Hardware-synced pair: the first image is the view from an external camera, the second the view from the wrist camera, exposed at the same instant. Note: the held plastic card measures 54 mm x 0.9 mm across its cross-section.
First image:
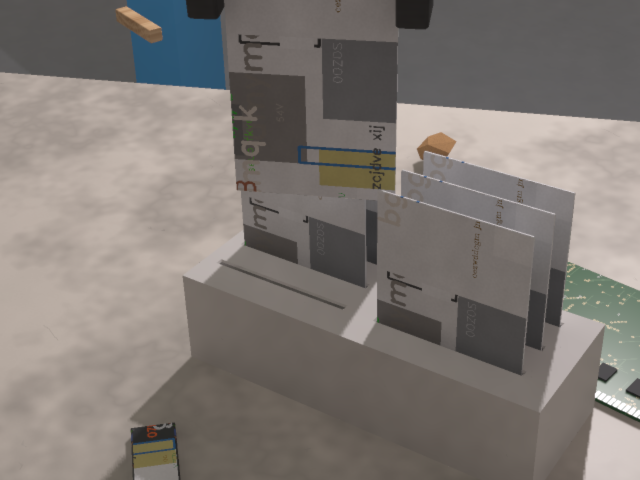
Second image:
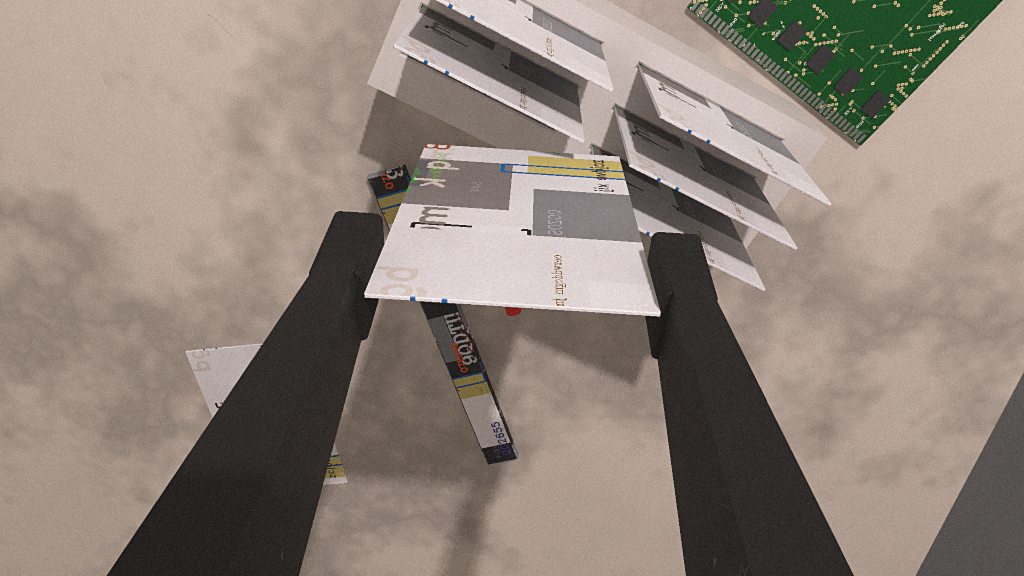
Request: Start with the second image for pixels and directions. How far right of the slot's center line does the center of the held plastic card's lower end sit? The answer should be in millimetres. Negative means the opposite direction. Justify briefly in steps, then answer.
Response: Tip at (522, 151), slot at (480, 91)
Gap along the axis ≈ 40.6 mm
Pushed straight in, it lands at (525, 108)
Its miss has a component of 47.3 px right
Scale that way ≈ 3.1 px/mm
Offset = 47.3 / 3.1 = 15.3 mm
So: 15.3
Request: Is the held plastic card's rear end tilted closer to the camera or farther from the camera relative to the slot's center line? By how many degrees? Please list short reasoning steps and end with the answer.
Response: If it were straight, the held plastic card would be seen about 20° from end-on
It's seen about 19° from end-on
Its rear end leans 20 - 19 = 1° closer to the camera, so its tip points farther from the camera
So: 1° closer
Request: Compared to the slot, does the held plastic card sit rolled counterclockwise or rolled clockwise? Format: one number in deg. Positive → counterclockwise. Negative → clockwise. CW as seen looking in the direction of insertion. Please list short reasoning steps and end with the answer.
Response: Across its tip, its midline runs from (430, 145) to (613, 157)
Matched to the slot, that would run from (438, 110) to (602, 191)
So it's rolled about 23° counterclockwise
So: 23
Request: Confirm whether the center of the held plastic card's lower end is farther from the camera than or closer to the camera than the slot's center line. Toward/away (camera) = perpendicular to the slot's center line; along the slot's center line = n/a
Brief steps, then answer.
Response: The second image: tip at (522, 151), slot at (480, 91)
The first image: tip at (315, 195), slot at (280, 283)
Let g be the gap along the axis, d the offset away from the second image's camera, and s the offset to the right in the second image
s ≈ 15.3 mm
In the second image it looks 12.6 mm out along the axis: 0.28 g + 0.95 d - 0.1 s = 12.6
In the first image it looks 28.8 mm out along the axis: 0.82 g - 0.54 d - 0.19 s = 28.8
Solving: g = 40.6 mm, d = 2.9 mm
So: farther
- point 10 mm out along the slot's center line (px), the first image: (278, 260)
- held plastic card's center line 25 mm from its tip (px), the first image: (313, 128)
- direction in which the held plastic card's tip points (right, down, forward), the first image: [0.02, 0.85, 0.52]
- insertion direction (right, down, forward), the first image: [0.02, 0.84, 0.54]
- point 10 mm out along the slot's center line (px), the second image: (478, 100)
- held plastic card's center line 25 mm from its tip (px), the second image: (520, 183)
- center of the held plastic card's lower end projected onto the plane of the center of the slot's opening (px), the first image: (318, 294)
